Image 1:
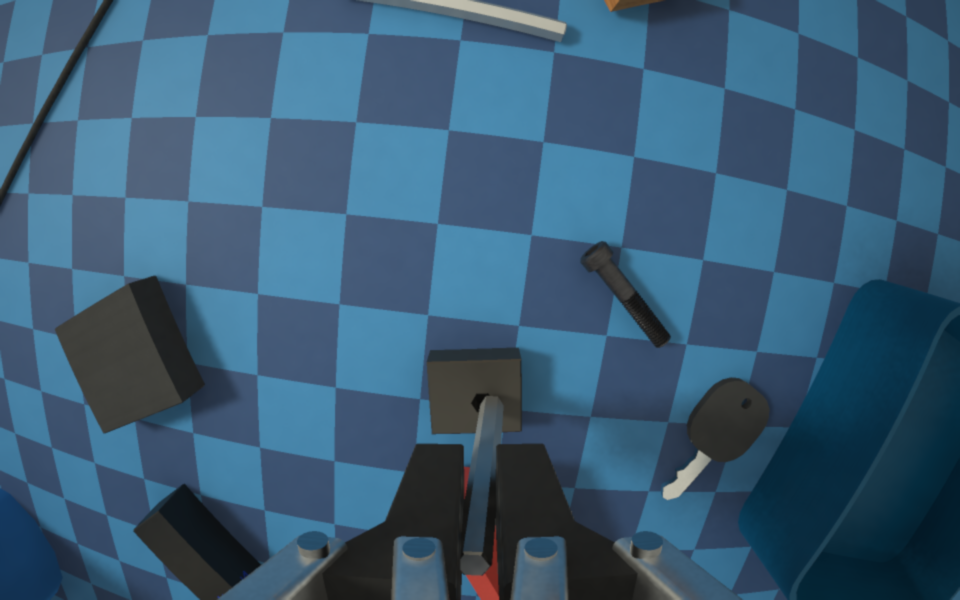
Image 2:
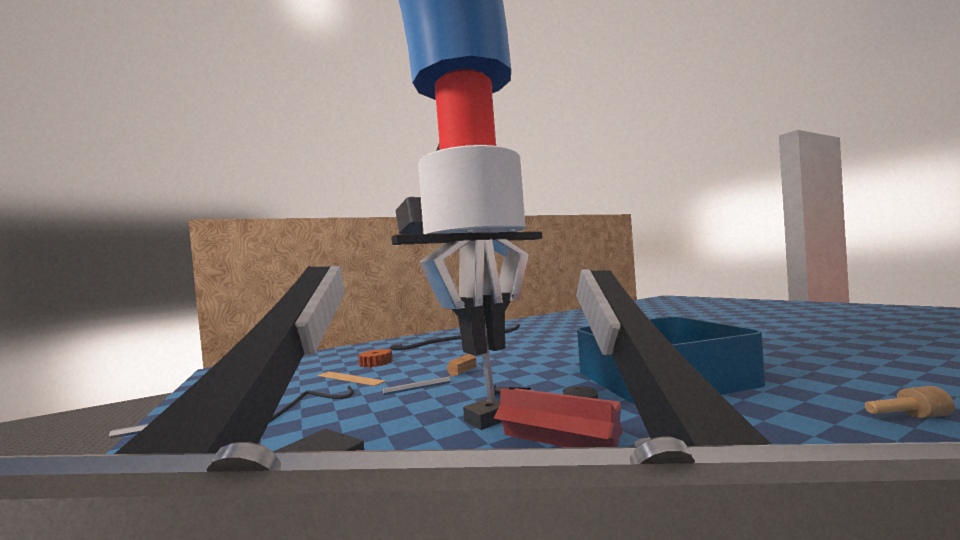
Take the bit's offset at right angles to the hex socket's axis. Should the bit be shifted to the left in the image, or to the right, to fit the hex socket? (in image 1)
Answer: It should be shifted to the left.
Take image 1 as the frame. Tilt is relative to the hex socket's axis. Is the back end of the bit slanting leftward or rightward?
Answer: It slants leftward.
